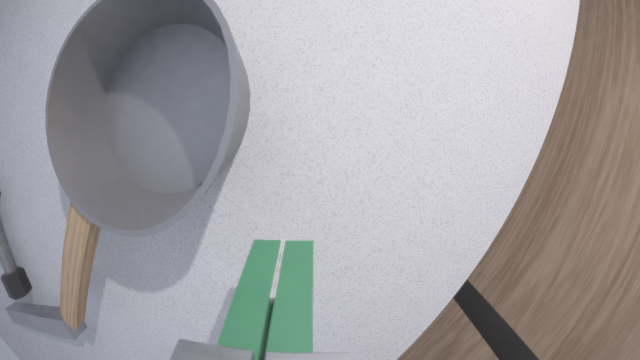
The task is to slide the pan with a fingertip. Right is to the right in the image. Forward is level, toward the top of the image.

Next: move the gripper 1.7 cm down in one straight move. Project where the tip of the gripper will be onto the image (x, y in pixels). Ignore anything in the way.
(287, 242)

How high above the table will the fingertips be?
2.3 cm

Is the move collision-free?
Yes
